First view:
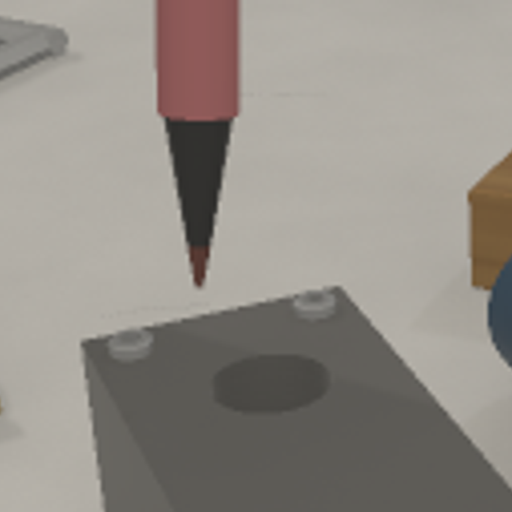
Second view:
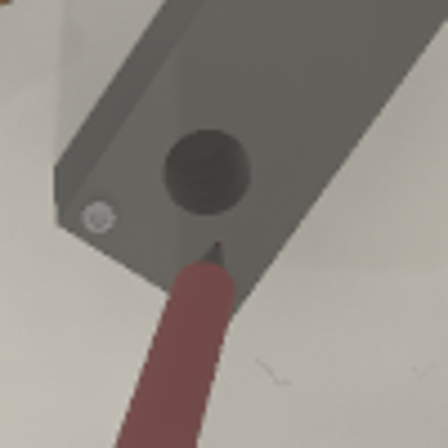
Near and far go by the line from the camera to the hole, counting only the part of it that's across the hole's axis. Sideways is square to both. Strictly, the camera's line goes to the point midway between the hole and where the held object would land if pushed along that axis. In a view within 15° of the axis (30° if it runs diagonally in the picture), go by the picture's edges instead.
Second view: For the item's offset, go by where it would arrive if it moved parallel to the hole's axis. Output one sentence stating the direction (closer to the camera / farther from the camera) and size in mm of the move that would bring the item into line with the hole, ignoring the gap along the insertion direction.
Move it 9.3 mm closer to the camera.
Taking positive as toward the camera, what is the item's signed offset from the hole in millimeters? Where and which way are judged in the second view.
-9.3 mm
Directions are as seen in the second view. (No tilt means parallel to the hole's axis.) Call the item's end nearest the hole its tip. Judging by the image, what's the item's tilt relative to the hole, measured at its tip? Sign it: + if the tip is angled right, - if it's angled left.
12.2°
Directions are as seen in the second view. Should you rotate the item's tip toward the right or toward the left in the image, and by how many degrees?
Toward the left, 12.2°
